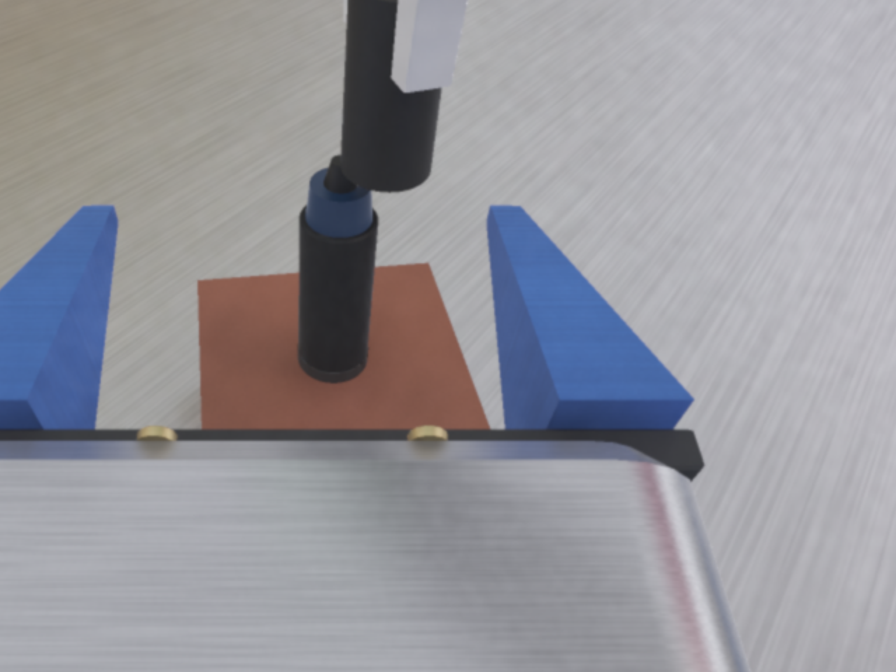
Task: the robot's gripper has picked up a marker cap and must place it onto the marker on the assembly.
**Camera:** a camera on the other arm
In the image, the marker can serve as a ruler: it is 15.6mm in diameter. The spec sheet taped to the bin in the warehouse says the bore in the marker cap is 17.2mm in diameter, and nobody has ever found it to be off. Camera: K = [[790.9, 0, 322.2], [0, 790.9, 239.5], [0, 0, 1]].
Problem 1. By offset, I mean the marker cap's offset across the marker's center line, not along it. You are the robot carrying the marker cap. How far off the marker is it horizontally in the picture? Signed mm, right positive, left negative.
+10 mm
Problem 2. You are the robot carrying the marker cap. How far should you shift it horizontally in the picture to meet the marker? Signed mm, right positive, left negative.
-10 mm
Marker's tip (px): (341, 160)
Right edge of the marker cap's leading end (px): (430, 169)
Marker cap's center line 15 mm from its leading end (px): (390, 106)
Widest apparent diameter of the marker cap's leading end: 91 px
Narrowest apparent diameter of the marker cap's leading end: 50 px
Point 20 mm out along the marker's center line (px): (345, 78)
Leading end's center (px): (385, 167)
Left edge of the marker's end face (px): (331, 159)
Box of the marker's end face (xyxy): [330, 154, 352, 166]
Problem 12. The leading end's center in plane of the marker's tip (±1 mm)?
Yes
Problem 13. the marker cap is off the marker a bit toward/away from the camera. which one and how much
toward, 2 mm
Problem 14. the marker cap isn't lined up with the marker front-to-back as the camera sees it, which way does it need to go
back, away from the camera
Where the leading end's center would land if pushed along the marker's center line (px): (385, 167)
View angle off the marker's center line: 57 degrees
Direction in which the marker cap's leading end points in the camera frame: [-0.02, 0.77, 0.63]
